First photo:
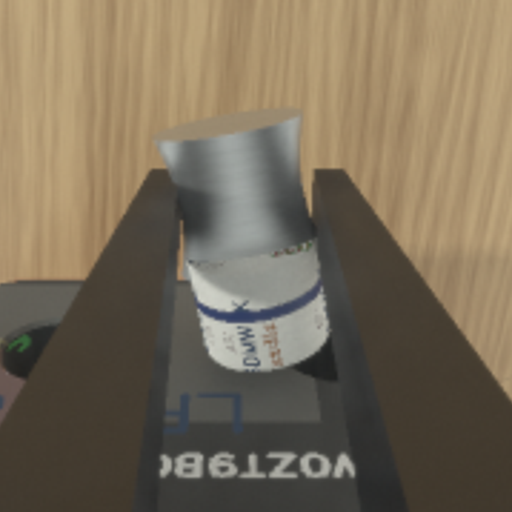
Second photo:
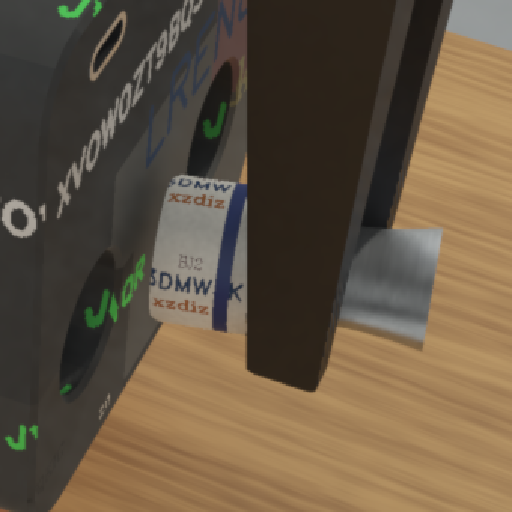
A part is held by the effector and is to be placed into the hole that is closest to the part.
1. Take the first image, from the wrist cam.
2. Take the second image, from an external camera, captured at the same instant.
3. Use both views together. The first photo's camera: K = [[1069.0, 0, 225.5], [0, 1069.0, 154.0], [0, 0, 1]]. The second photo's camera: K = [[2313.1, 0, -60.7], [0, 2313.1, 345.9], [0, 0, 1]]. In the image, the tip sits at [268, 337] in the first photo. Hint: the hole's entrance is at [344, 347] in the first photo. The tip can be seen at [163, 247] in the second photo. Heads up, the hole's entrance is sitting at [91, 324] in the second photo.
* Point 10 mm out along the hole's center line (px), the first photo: [347, 287]
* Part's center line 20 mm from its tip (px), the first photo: [244, 211]
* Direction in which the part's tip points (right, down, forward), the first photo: [0.18, 0.92, 0.34]
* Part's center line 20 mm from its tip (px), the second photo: [325, 272]
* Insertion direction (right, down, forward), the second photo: [-0.90, -0.30, 0.31]
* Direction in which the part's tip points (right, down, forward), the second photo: [-0.97, -0.16, 0.20]
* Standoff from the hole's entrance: 4.4 mm
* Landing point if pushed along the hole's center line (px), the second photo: [129, 237]
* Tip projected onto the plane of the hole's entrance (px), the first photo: [268, 364]

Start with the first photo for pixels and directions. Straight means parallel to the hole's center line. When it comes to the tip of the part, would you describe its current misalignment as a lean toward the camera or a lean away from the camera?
Away

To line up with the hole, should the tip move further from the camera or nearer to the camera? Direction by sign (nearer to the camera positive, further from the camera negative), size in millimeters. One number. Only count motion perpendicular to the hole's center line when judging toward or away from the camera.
-5.9

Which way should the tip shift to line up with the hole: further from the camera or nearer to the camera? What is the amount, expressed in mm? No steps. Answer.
5.9 mm further

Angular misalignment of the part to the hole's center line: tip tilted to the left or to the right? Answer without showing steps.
Right

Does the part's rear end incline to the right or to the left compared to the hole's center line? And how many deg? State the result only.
10 deg left

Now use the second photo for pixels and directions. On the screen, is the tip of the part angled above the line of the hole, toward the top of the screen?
No
